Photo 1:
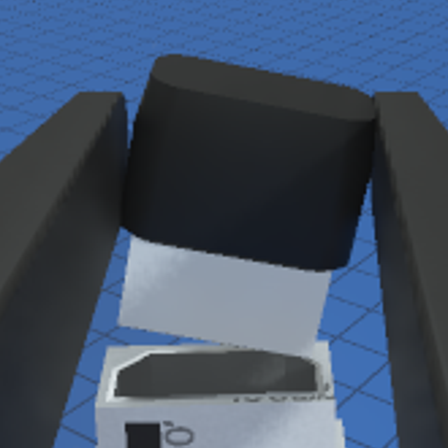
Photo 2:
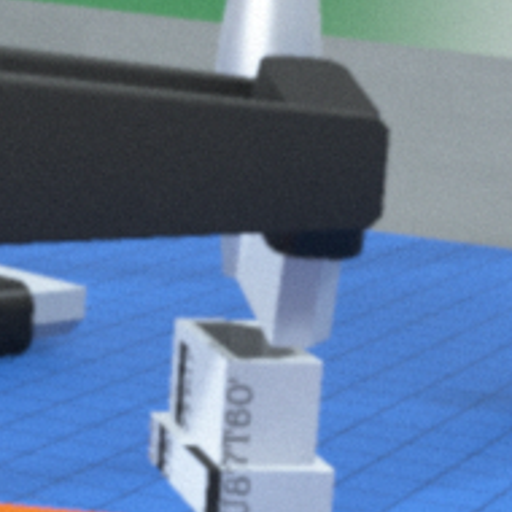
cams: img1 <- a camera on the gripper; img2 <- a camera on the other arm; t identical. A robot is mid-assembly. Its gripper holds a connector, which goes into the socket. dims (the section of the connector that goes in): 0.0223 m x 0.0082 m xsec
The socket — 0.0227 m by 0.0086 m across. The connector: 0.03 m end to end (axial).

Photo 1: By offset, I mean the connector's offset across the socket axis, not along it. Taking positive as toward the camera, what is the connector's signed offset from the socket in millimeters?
-4.7 mm

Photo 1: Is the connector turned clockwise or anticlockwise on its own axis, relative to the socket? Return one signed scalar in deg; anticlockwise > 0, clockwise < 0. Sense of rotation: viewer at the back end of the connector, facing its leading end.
-3

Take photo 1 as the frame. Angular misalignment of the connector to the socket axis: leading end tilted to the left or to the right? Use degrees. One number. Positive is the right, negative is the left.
-12

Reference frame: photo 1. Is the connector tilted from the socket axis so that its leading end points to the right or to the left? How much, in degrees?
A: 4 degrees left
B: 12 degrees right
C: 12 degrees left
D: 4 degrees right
C

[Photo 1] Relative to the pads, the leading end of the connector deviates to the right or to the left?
Left
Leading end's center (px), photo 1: [217, 324]
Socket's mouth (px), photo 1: [216, 372]
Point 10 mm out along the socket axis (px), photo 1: [214, 297]
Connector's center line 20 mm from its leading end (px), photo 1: [248, 171]
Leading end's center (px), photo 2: [284, 313]
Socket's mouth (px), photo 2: [246, 340]
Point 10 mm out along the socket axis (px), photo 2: [252, 262]
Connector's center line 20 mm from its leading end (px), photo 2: [306, 164]
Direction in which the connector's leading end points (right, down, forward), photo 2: [-0.13, 0.91, 0.39]
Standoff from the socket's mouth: 3.5 mm
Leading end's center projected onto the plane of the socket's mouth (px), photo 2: [282, 341]
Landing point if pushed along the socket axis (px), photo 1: [218, 350]

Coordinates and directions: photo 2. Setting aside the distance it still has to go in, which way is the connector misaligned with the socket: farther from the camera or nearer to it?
Farther

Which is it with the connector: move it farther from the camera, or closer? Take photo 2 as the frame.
Move it closer to the camera, 1.3 mm.

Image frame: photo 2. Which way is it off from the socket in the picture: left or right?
Right

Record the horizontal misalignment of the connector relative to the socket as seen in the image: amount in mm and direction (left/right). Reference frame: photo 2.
4.5 mm right
